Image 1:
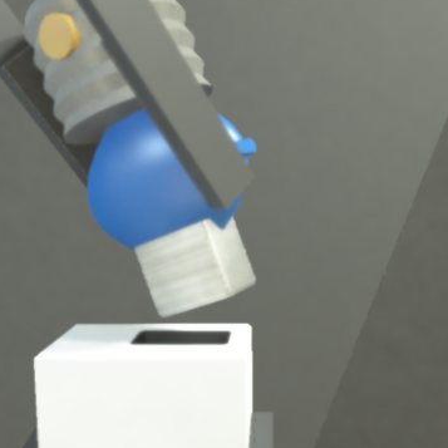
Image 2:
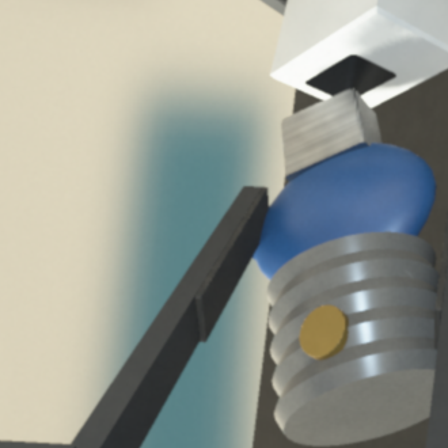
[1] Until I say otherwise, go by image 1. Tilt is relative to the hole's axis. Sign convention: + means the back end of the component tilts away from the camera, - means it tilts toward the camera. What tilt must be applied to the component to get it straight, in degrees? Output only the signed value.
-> -8

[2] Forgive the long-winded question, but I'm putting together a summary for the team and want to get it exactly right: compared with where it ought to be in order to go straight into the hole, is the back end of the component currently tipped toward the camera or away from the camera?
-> Away

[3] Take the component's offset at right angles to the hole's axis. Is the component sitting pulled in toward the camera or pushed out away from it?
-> Pulled in toward the camera, 1.2 mm.

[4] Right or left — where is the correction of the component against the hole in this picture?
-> Left

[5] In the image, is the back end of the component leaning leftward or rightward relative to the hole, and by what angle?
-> Leftward, 19°
